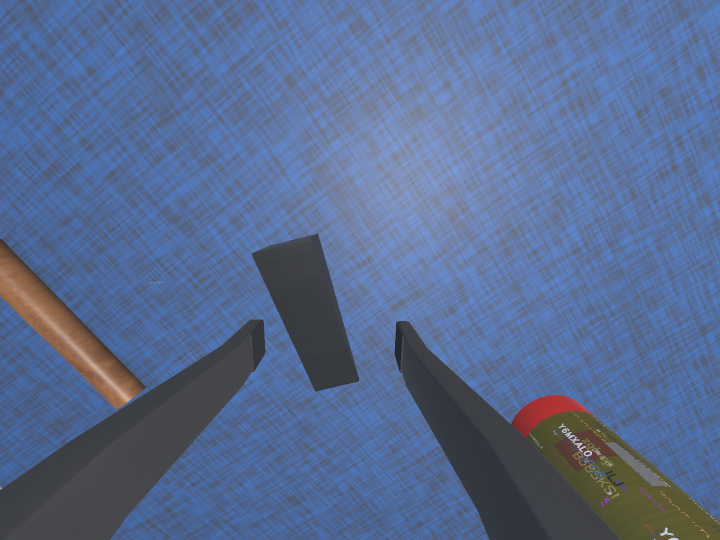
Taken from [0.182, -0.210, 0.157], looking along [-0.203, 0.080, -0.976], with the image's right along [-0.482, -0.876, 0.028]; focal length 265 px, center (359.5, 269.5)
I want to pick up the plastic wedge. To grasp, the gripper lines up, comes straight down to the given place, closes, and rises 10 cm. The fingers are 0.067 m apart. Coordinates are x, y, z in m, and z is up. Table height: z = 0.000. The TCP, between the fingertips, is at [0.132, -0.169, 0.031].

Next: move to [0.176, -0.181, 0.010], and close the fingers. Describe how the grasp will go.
It's held firmly, and lifts cleanly.

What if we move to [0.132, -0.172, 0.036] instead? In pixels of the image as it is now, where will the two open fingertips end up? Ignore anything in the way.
[264, 339] and [400, 340]
